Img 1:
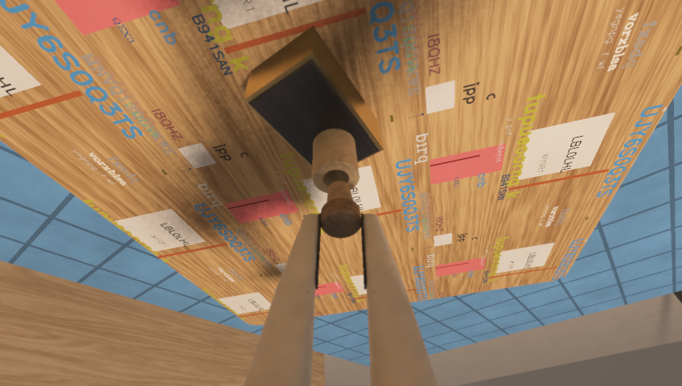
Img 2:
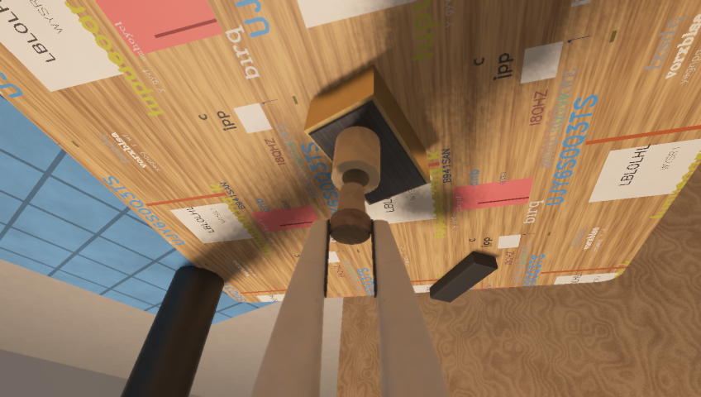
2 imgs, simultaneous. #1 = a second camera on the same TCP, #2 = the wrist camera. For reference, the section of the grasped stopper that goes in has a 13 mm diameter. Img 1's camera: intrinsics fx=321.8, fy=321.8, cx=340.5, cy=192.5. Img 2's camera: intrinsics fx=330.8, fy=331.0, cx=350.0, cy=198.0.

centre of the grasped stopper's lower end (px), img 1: (339, 189)
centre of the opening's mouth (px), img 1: (336, 179)
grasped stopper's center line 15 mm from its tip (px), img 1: (340, 209)
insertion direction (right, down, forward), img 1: [-0.05, -0.75, 0.66]
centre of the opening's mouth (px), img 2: (355, 178)
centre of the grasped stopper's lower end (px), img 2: (352, 189)
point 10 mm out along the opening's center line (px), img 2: (354, 193)
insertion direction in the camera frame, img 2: [0.05, -0.75, 0.66]
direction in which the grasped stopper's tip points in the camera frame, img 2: [0.05, -0.83, 0.55]
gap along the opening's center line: 7.2 mm
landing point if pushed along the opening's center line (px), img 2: (353, 178)
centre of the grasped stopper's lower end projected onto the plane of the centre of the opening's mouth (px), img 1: (338, 179)
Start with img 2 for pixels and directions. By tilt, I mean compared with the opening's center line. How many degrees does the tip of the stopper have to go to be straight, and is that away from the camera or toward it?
8°, away from the camera
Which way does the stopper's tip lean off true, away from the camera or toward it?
Toward
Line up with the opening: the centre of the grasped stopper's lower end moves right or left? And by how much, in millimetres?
1.2 mm right
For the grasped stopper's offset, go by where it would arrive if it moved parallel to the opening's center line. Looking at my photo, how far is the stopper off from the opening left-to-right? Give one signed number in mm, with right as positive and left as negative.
-1.2 mm
